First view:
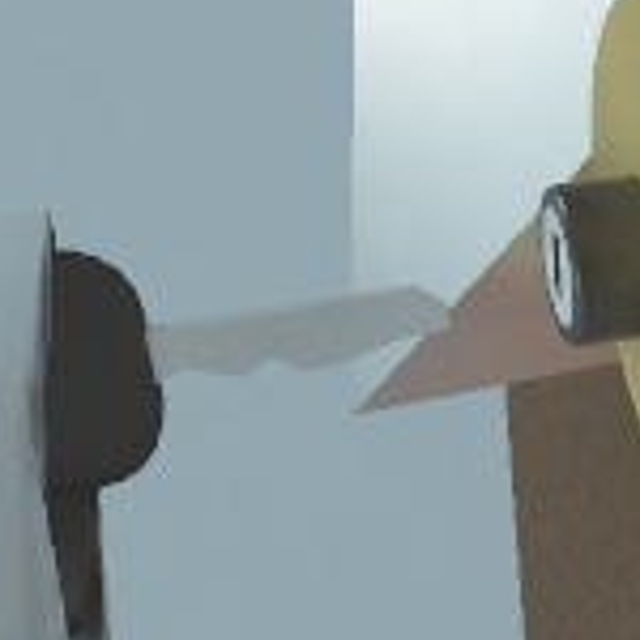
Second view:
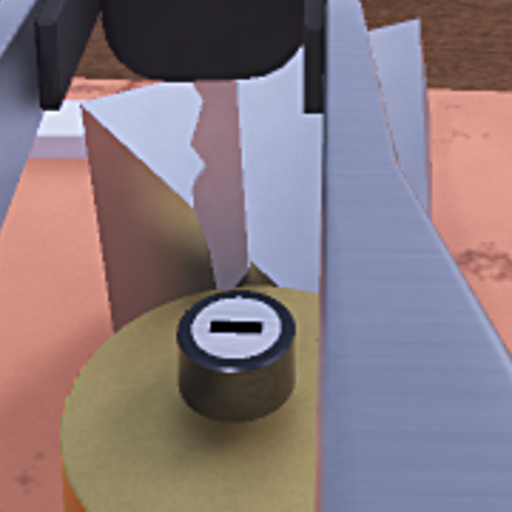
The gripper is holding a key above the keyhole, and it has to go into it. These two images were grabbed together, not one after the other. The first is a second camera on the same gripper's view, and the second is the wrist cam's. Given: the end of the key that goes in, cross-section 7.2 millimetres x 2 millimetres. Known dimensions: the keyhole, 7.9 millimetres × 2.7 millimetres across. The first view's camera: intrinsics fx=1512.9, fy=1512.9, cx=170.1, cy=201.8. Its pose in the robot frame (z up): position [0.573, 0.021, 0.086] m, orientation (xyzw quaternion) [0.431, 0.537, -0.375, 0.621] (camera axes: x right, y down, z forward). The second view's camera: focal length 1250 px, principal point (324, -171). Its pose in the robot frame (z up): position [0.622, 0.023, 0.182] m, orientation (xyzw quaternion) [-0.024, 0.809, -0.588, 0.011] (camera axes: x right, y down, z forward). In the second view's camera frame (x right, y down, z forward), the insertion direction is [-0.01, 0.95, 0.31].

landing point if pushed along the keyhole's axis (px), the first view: (574, 298)

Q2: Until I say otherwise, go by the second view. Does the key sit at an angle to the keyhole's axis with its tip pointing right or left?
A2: right

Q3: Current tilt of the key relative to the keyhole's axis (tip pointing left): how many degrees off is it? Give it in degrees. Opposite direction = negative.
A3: -3
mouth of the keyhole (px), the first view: (557, 266)

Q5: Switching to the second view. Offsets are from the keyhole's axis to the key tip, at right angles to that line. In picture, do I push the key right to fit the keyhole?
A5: Yes

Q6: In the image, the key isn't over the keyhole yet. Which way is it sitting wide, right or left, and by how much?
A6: Left, 1 mm
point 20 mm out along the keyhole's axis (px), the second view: (234, 212)
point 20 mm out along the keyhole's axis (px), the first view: (373, 290)
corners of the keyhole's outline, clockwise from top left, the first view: (552, 228), (558, 238), (562, 304), (556, 294)

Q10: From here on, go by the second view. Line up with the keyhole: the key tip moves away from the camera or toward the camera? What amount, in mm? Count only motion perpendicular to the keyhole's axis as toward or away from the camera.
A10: away, 7 mm

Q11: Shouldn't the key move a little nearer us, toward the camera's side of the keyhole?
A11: No
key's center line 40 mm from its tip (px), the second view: (205, 18)
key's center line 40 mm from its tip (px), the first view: (78, 370)
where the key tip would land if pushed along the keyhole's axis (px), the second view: (226, 362)

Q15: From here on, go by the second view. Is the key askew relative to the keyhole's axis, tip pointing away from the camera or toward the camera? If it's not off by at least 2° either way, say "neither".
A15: toward

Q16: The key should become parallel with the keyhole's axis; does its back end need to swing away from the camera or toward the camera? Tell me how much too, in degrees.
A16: toward, 5°
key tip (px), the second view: (225, 285)
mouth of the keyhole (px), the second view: (236, 327)
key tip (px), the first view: (448, 314)
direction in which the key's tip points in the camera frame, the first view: [0.98, -0.16, -0.14]
